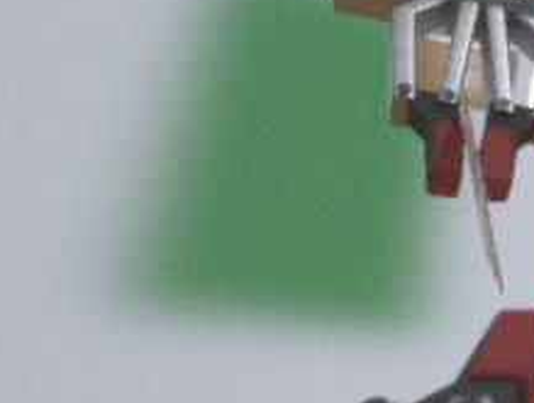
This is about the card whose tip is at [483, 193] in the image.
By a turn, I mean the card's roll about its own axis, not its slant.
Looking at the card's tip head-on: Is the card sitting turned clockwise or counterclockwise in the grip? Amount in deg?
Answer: 16.9° counterclockwise
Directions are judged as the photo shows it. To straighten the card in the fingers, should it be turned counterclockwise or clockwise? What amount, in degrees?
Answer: 16.9° clockwise
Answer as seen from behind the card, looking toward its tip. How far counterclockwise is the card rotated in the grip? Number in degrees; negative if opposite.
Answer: -16.9
